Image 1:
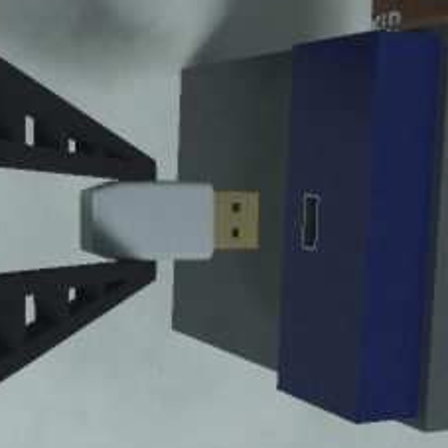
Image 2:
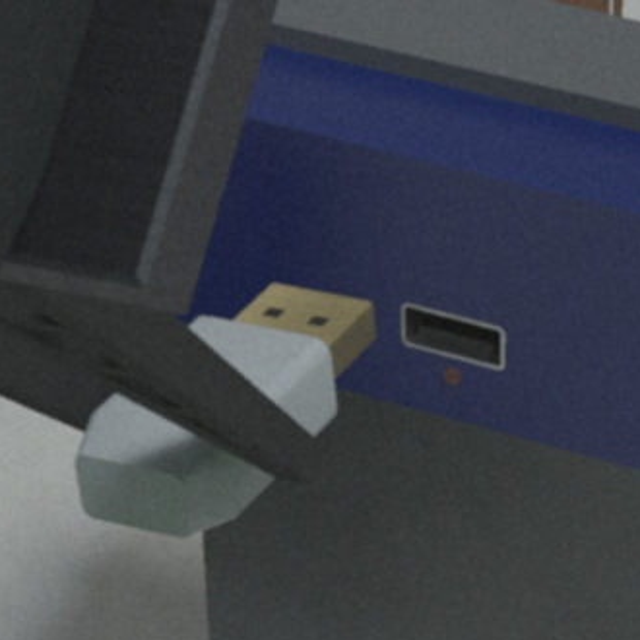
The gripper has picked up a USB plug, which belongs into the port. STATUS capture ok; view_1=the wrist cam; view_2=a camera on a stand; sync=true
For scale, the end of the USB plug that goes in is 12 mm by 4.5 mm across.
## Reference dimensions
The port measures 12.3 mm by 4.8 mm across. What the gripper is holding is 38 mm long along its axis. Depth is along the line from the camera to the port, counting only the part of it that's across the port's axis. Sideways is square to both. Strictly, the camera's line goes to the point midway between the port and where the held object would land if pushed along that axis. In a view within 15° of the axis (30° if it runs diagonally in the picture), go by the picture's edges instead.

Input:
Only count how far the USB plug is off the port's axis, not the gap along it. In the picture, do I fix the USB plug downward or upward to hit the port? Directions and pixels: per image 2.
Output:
Fix it downward in the picture.
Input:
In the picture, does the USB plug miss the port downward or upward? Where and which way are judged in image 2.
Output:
It misses upward in the picture.
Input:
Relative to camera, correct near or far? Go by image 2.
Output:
Far
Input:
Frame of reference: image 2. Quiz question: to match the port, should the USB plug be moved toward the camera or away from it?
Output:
Away from it
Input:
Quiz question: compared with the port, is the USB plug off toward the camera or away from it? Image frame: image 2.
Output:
Toward it
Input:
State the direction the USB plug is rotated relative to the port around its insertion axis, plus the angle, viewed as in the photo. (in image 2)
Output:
counterclockwise, 4°
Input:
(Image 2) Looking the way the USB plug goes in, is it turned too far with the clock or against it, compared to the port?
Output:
Against it
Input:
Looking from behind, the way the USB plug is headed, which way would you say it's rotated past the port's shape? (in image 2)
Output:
Counterclockwise.
